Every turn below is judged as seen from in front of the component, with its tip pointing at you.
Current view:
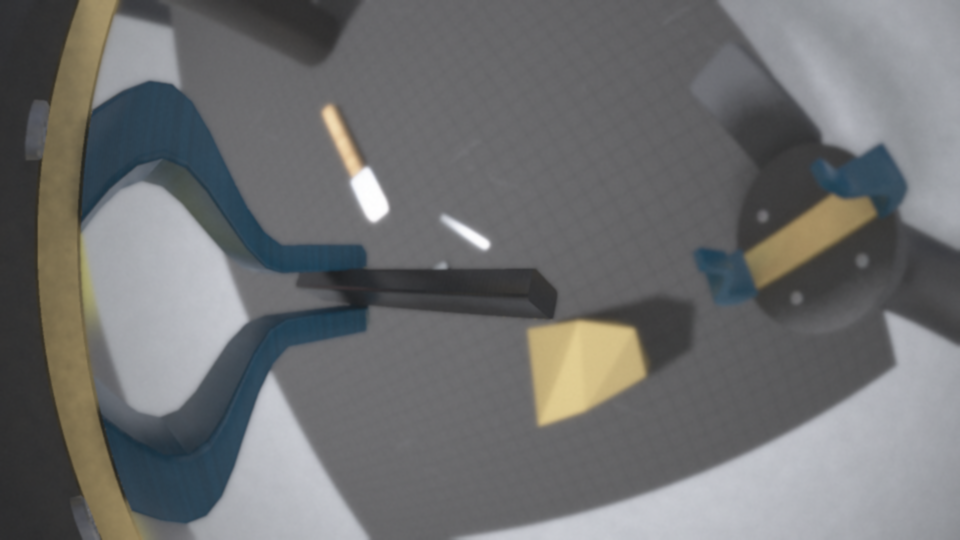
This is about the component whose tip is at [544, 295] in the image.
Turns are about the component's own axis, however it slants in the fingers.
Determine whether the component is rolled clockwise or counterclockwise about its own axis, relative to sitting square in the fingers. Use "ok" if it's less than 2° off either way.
Clockwise
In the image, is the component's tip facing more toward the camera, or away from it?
Toward
